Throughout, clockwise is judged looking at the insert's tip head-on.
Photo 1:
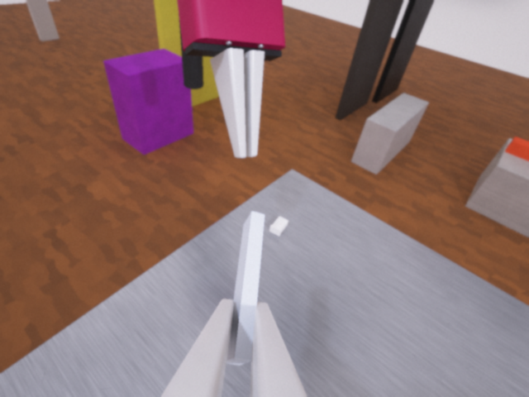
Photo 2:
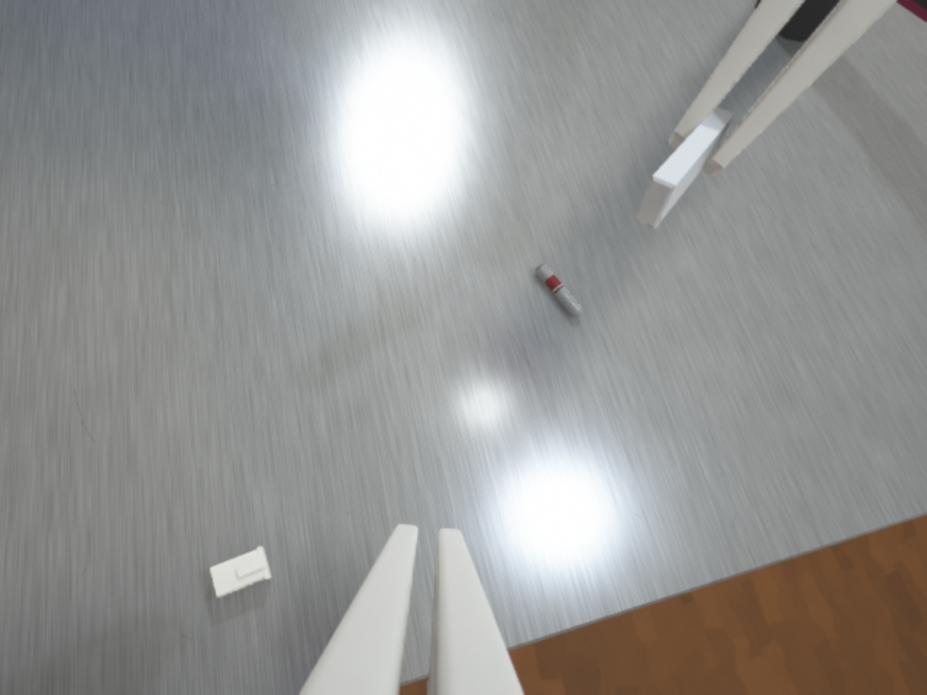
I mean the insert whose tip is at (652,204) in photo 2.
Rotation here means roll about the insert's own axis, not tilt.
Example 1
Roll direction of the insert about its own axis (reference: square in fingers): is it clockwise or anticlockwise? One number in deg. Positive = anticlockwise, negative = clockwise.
15
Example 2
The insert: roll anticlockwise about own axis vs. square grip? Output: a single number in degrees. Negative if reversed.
15
